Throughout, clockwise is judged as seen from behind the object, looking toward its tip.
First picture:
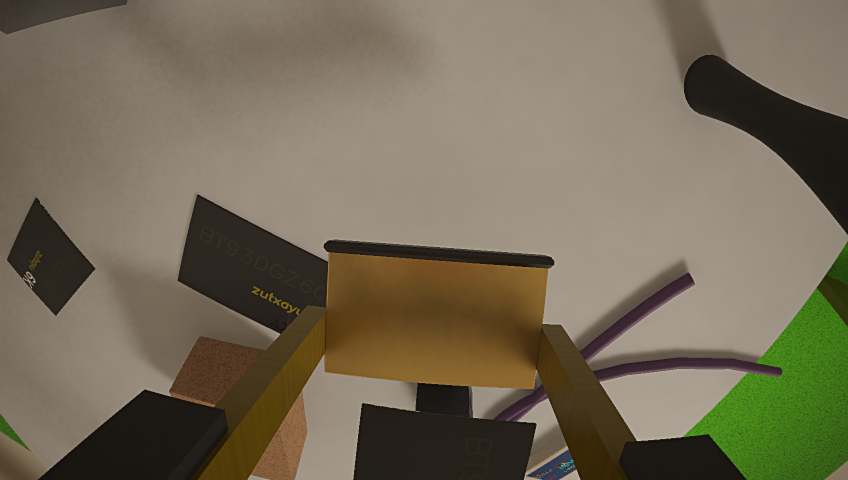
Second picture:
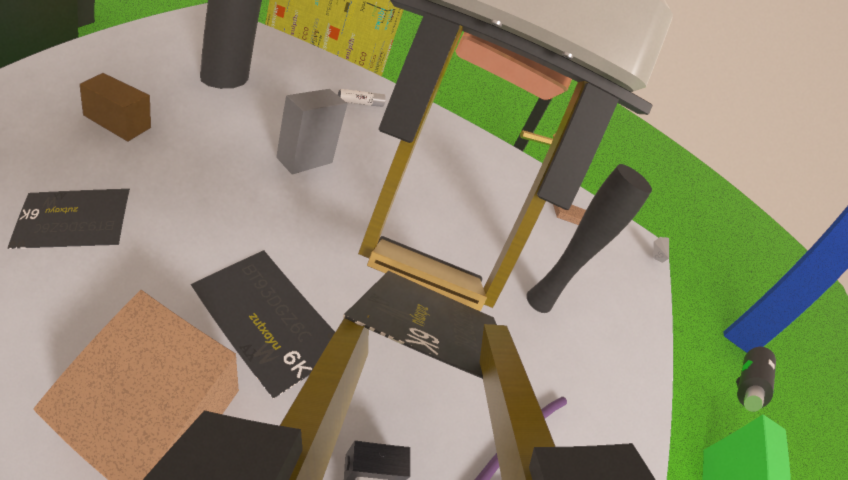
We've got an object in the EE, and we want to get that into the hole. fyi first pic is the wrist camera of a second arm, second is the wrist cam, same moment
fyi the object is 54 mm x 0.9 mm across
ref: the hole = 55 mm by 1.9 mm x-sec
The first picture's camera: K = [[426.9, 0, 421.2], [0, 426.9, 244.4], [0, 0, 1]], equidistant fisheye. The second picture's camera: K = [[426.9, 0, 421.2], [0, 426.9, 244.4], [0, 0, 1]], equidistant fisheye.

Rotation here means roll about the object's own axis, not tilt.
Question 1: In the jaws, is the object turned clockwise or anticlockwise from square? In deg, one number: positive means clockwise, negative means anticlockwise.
20
